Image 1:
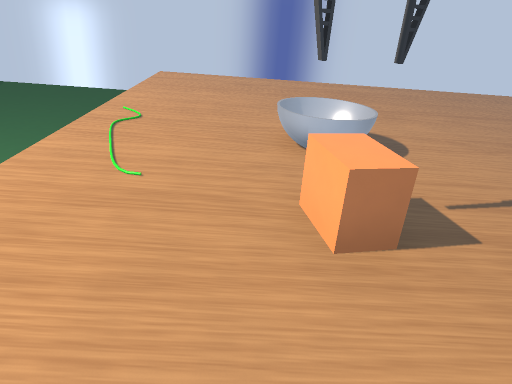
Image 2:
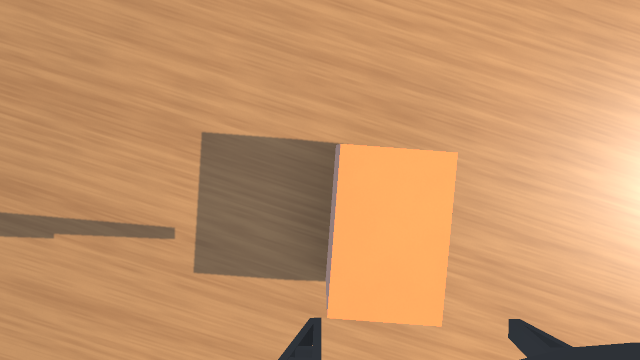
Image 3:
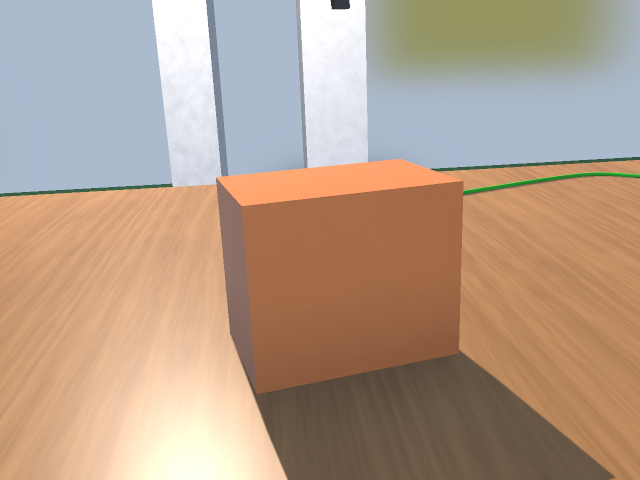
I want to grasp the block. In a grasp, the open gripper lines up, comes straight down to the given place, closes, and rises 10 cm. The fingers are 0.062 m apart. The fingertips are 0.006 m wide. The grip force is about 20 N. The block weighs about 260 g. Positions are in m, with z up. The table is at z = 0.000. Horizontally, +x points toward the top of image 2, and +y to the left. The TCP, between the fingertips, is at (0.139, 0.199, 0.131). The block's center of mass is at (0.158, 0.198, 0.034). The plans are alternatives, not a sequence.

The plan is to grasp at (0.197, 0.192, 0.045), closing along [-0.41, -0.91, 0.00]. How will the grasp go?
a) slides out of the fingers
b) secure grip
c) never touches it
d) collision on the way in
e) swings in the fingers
a

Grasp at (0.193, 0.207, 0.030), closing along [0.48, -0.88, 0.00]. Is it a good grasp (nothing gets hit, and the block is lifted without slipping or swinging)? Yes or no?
No

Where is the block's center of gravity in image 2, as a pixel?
(382, 224)

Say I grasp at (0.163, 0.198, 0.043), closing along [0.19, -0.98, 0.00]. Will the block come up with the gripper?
Yes.

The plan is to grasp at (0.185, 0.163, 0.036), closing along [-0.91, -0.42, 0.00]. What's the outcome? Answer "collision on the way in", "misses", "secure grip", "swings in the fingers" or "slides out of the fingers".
slides out of the fingers

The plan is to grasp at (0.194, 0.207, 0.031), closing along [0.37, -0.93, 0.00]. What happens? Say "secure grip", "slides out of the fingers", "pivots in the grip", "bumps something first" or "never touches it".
slides out of the fingers

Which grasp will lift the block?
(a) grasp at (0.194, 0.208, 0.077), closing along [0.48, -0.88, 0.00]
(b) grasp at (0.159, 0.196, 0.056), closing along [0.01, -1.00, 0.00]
(b)

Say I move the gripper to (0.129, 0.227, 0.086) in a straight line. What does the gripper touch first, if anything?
Nothing

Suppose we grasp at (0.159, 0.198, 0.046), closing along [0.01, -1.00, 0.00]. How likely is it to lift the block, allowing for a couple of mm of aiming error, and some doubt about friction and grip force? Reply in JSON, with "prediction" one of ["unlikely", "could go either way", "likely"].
{"prediction": "likely"}

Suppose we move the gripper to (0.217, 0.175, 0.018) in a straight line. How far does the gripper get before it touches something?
About 0.077 m

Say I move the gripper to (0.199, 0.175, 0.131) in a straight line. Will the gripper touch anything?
No
